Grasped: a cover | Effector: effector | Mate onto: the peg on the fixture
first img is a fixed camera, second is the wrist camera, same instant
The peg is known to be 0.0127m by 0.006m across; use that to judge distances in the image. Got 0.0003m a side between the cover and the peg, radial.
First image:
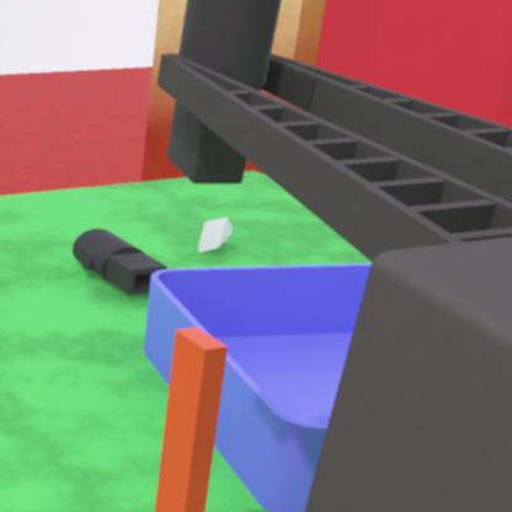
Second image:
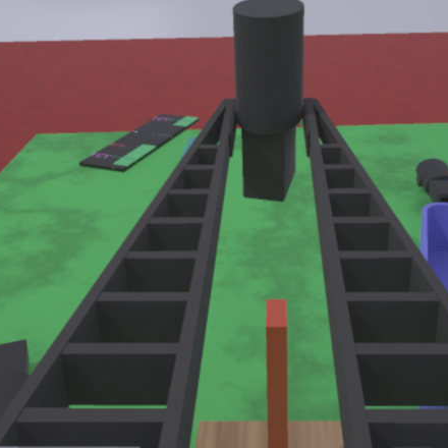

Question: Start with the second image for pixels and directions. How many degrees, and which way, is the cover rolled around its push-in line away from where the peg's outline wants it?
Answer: 12° clockwise.

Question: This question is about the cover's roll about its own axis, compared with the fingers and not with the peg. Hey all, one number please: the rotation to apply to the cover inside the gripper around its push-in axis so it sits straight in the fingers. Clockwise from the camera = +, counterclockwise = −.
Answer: -12°

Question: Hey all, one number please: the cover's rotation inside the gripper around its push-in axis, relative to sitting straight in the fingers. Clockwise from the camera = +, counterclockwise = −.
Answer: 12°

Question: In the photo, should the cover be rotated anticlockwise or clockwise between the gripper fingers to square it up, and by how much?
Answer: It should be rotated 12° anticlockwise between the fingers.

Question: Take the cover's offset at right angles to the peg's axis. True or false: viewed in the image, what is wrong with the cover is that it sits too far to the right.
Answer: False

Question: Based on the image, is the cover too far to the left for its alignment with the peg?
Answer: Yes

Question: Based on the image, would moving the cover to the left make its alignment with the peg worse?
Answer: Yes

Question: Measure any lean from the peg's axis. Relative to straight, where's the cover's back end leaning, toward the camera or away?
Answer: It's leaning toward the camera.

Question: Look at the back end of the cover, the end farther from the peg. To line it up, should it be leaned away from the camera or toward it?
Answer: Away

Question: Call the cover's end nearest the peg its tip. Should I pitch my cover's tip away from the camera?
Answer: No.

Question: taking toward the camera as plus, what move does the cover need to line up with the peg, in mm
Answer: +5 mm

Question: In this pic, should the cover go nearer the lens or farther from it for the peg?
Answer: Nearer

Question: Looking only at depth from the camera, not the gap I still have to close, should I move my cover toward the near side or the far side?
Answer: Toward the near side.
